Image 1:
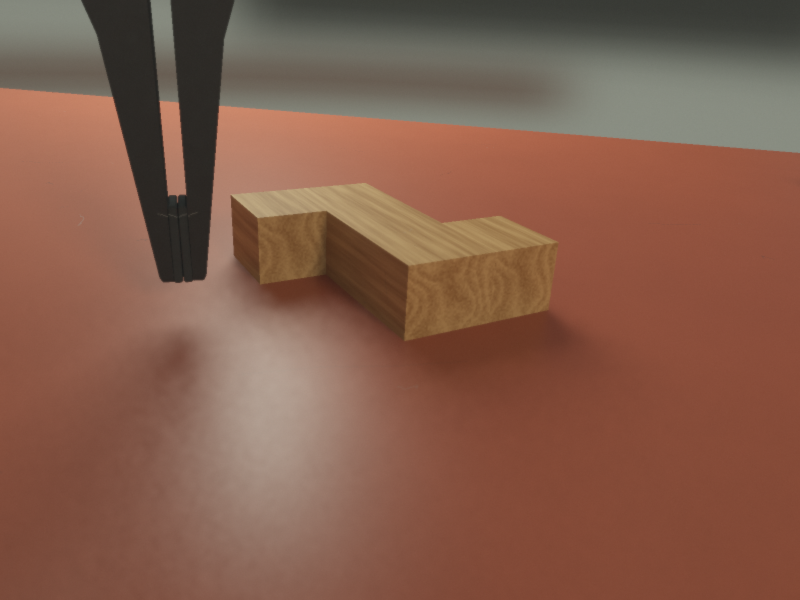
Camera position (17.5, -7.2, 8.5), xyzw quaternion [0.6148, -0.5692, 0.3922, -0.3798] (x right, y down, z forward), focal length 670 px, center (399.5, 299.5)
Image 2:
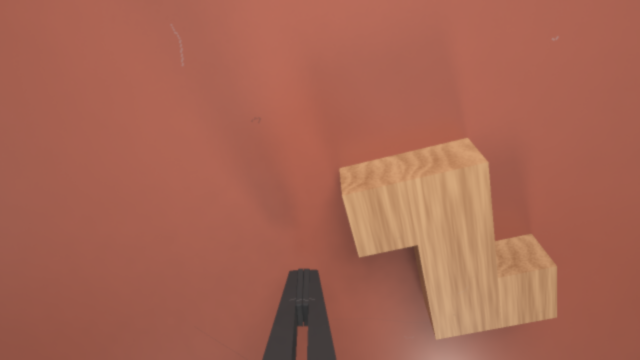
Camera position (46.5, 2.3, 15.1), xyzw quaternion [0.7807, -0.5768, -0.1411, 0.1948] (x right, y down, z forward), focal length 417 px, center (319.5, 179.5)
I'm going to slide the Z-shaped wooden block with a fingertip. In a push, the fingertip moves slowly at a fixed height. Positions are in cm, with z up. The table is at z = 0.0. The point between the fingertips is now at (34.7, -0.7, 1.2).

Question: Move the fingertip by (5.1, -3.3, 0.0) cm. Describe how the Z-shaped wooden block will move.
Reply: It slides, and turns clockwise by about 30° (seen from above).

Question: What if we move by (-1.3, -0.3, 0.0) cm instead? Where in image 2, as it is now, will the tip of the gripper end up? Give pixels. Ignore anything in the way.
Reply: (301, 301)
